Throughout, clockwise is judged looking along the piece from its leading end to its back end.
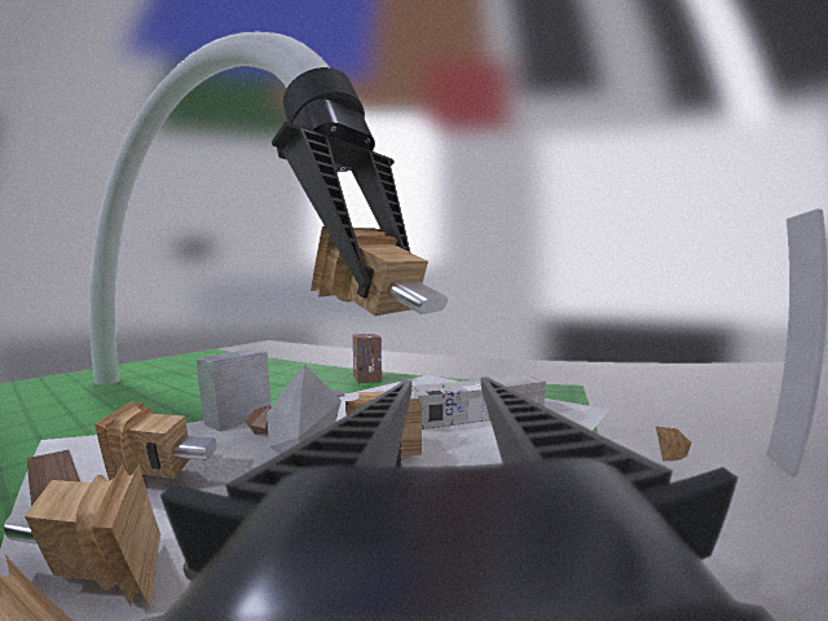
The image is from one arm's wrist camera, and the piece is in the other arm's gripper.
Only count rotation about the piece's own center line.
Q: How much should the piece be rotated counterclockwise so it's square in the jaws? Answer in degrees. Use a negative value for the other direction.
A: -5
